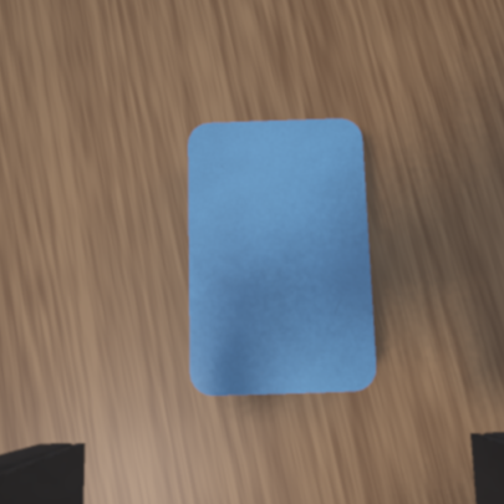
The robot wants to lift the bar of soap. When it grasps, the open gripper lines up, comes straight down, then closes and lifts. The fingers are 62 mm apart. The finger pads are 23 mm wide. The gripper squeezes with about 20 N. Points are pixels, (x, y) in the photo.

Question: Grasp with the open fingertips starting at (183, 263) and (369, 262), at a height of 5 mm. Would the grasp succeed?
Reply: Yes
